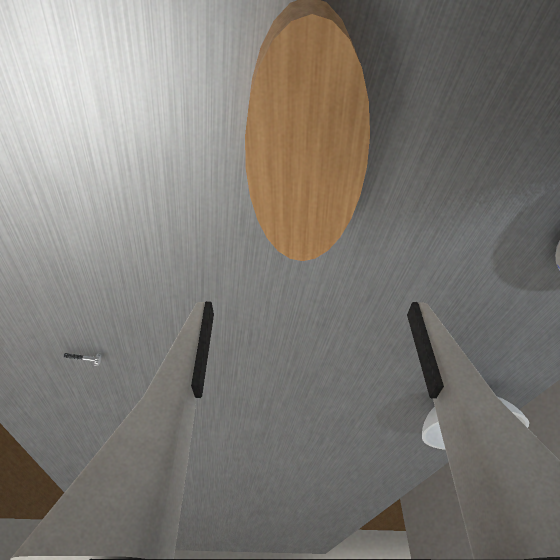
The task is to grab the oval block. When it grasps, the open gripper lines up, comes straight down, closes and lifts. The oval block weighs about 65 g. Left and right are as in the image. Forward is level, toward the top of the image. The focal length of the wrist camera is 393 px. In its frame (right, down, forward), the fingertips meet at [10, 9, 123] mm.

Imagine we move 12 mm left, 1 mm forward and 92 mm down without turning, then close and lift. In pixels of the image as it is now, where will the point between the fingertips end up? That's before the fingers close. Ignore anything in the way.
[275, 153]

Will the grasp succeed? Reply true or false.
false
